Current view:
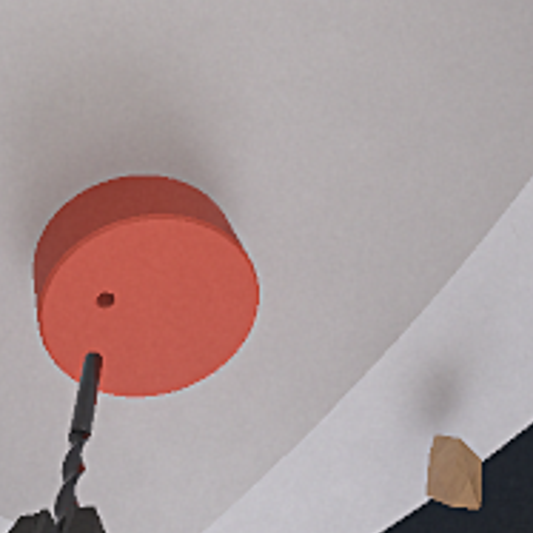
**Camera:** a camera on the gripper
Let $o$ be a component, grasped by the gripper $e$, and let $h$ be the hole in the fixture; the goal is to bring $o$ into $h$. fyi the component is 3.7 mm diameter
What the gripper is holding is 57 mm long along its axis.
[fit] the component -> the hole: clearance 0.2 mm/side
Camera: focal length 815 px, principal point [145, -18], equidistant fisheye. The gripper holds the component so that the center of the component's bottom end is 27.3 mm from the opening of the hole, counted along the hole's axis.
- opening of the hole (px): [105, 300]
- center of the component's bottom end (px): [93, 358]
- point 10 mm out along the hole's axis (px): [111, 324]
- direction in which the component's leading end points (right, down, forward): [0.04, -0.10, 0.99]
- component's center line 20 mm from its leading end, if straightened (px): [107, 424]
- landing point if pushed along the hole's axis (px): [79, 286]
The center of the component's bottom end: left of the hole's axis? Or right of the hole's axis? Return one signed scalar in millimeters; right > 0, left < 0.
-5
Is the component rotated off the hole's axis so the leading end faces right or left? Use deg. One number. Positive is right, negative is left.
10.9
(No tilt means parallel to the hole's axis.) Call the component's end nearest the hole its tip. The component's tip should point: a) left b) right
a
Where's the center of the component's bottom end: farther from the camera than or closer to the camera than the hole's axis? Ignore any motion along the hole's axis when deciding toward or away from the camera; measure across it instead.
closer
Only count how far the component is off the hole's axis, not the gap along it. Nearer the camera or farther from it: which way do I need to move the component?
Farther from it.
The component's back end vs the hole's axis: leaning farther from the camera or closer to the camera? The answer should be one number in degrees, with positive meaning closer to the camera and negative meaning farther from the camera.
7.3
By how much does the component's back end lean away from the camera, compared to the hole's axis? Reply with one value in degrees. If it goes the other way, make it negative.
-7.3
